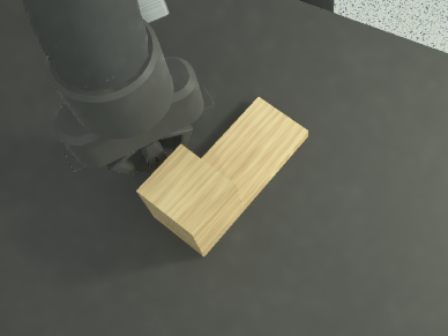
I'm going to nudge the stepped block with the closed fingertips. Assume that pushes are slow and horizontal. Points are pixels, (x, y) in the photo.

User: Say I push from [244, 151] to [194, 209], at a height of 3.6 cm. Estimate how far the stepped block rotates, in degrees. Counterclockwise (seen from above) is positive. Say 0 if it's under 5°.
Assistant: -23
